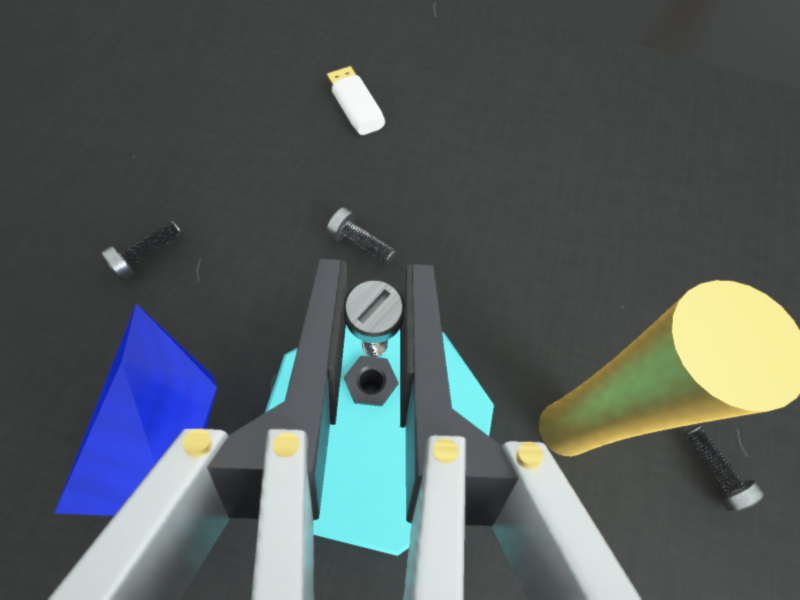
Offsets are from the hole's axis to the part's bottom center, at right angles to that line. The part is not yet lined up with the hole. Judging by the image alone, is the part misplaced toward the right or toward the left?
Toward the right
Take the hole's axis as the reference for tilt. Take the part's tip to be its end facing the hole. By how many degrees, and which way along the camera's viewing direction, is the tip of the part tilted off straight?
2° away from the camera
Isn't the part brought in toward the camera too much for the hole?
Yes
